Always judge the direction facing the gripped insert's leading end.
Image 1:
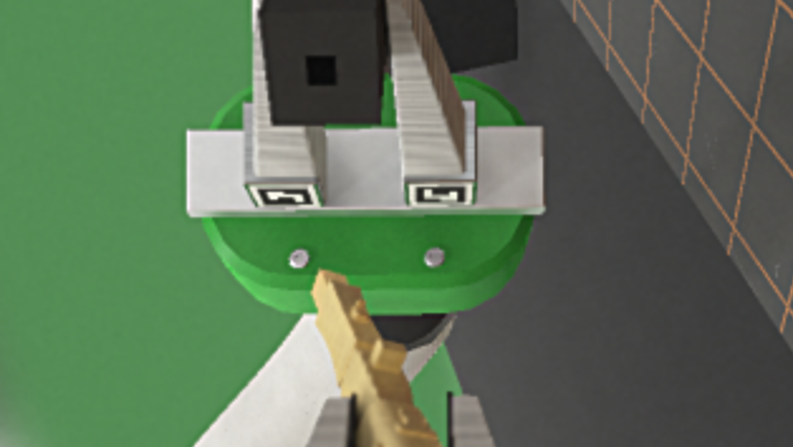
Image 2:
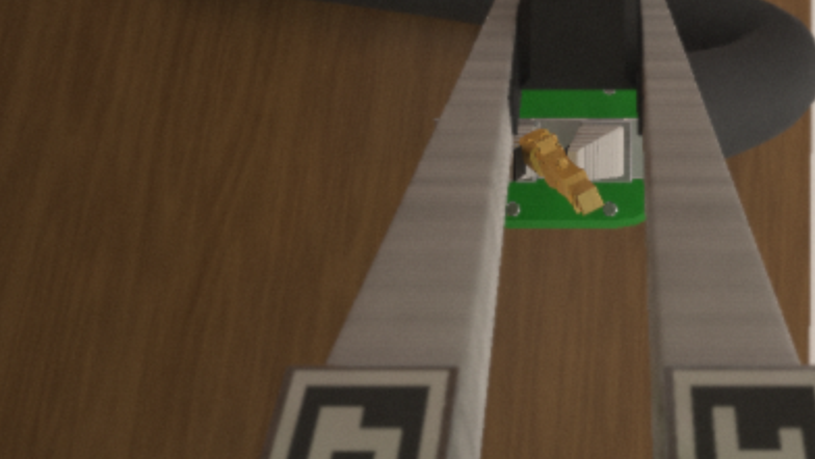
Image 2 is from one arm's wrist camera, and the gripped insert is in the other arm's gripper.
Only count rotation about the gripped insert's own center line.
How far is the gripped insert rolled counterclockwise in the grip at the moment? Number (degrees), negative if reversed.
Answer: 23
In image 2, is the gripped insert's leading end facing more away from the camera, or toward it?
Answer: toward
